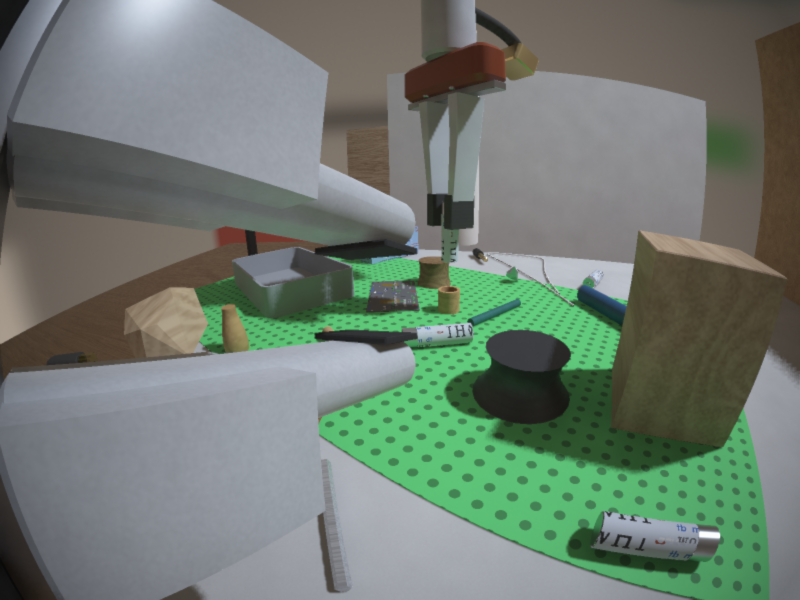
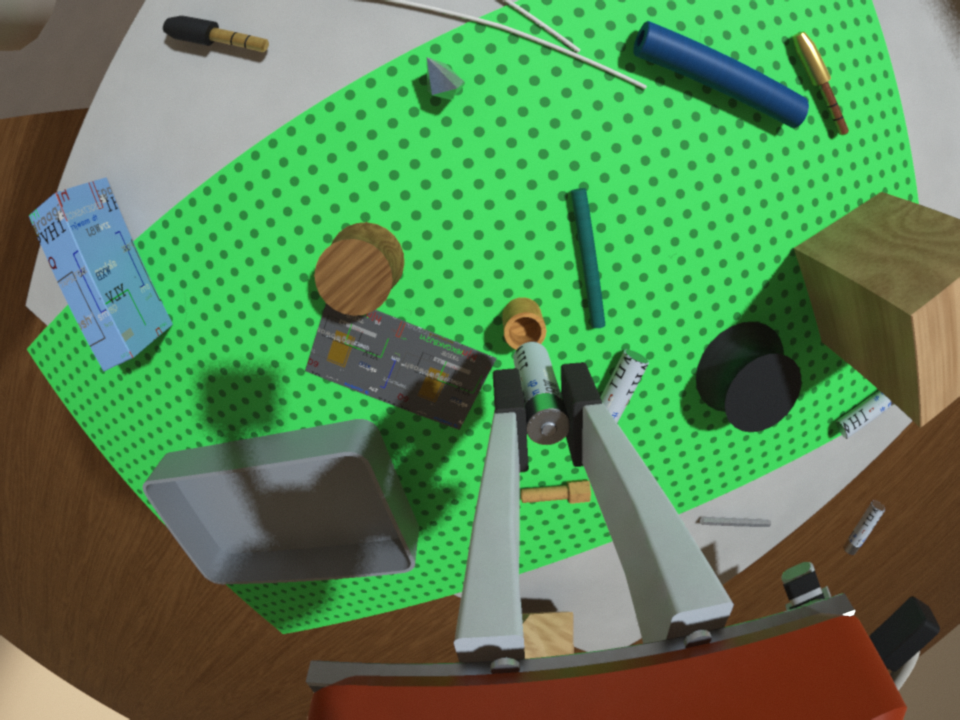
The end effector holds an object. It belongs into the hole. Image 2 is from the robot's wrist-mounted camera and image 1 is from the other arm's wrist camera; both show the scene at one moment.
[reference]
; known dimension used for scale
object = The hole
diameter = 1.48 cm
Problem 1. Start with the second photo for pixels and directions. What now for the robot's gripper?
It's lined up and straight, so push it straight in.
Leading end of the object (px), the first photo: (449, 260)
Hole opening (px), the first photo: (449, 289)
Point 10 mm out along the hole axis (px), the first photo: (449, 278)
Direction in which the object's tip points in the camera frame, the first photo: [0.02, 0.93, 0.38]
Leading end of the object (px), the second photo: (530, 357)
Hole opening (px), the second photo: (525, 332)
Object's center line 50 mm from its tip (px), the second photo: (548, 428)
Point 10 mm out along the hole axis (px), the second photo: (527, 341)
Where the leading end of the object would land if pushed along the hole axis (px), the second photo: (525, 332)
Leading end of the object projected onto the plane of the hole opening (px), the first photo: (449, 289)

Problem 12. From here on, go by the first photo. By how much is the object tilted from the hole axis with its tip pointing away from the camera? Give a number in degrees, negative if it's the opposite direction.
1
